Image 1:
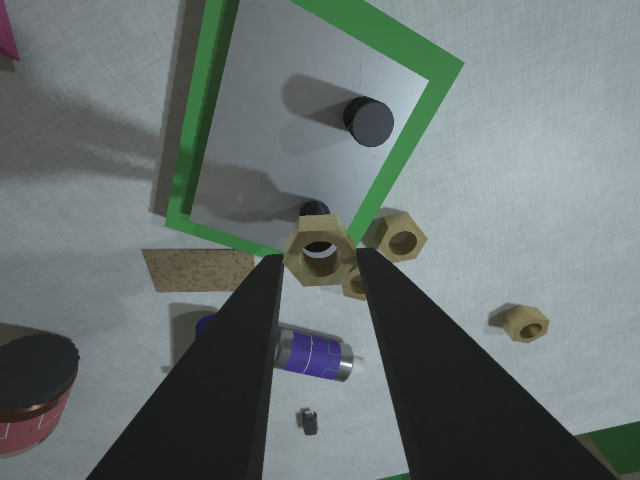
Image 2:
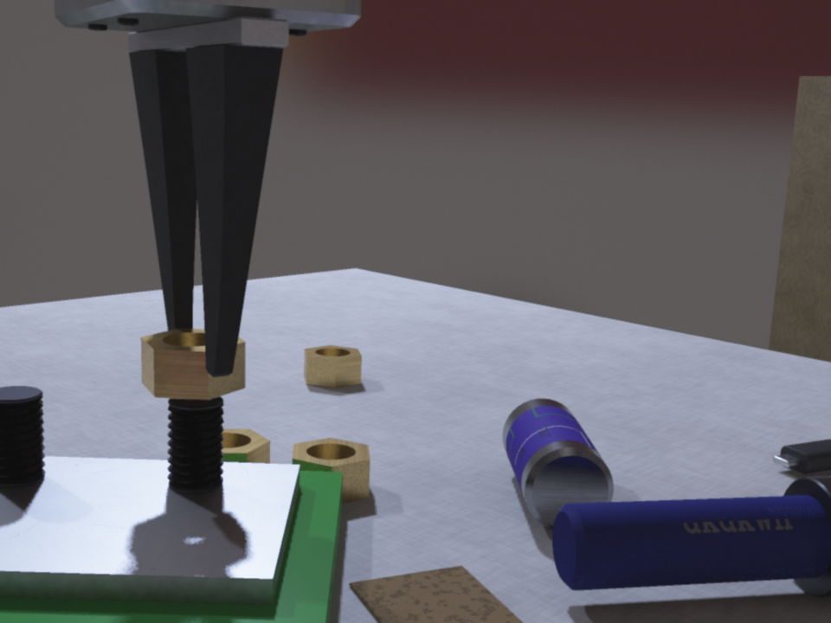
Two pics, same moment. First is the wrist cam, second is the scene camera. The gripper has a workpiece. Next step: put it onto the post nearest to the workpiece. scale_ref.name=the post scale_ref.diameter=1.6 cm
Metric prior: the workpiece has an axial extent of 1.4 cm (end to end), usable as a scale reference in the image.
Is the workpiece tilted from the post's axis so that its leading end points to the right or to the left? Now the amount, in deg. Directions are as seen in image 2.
Right, 1°
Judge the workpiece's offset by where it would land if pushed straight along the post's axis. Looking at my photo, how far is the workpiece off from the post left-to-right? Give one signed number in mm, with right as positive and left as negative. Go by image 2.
-0.7 mm
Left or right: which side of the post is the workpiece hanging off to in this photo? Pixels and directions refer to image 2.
left
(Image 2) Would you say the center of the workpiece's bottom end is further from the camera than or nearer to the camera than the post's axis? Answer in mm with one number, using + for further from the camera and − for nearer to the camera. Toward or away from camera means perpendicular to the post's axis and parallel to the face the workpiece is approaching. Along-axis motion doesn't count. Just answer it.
0.8
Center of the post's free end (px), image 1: (316, 238)
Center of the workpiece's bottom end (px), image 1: (319, 242)
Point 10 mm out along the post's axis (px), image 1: (317, 251)
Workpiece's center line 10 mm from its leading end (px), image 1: (320, 254)
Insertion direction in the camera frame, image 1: [-0.06, -0.51, 0.86]
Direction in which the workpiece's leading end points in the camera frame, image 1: [-0.05, -0.50, 0.87]
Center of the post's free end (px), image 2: (195, 399)
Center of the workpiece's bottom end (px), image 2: (193, 386)
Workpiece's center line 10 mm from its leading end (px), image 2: (193, 351)
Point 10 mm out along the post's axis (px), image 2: (196, 364)
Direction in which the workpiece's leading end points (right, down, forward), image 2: [-0.03, 0.98, 0.21]
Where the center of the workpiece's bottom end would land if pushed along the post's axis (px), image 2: (193, 398)
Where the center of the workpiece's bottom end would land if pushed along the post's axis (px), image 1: (318, 237)
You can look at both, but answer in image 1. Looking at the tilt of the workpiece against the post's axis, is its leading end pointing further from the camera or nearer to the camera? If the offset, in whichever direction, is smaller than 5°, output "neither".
neither
